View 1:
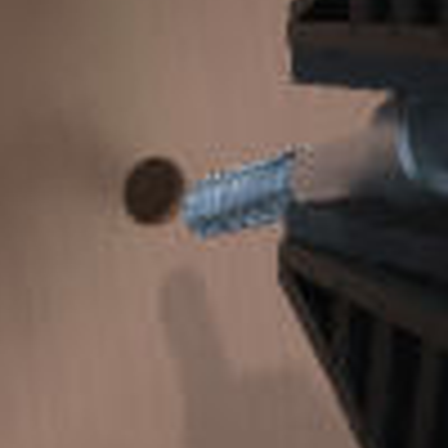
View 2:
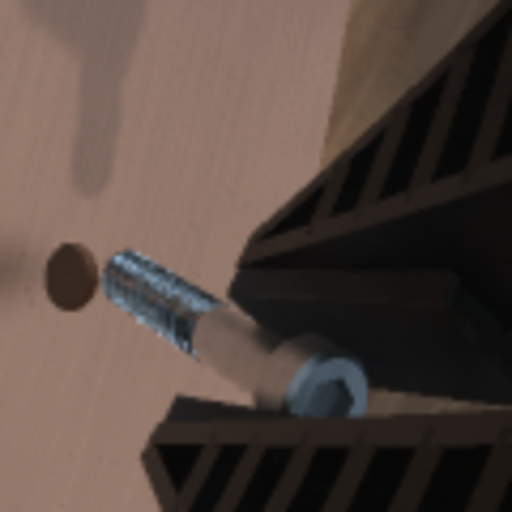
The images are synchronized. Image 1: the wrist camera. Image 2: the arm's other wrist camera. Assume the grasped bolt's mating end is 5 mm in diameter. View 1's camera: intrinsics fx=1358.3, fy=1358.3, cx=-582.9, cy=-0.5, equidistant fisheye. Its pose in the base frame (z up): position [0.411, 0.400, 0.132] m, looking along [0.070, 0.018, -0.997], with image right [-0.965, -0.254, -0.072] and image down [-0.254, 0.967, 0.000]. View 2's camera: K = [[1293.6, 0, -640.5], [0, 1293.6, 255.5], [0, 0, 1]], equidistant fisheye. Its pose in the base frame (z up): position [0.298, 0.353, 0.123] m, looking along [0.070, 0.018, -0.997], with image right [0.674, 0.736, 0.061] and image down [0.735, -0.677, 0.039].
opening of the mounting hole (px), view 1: (155, 192)
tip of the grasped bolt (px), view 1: (205, 208)
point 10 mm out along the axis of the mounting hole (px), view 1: (207, 208)
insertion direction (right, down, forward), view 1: [0.07, 0.00, 1.00]
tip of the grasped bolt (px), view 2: (123, 276)
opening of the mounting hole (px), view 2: (71, 277)
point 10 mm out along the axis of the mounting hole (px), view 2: (134, 283)
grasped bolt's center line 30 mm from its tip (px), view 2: (308, 394)
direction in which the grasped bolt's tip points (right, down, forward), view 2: [0.10, -0.25, 0.96]
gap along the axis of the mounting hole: 9 mm
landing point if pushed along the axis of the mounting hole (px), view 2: (69, 271)
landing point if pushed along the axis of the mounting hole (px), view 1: (160, 194)
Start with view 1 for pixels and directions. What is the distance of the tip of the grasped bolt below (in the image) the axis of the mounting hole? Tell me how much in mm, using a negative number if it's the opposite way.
0
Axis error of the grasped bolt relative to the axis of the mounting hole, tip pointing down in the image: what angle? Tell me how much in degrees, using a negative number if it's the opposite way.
14.9
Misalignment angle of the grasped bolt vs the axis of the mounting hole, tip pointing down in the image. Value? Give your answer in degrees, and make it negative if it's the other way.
14.9
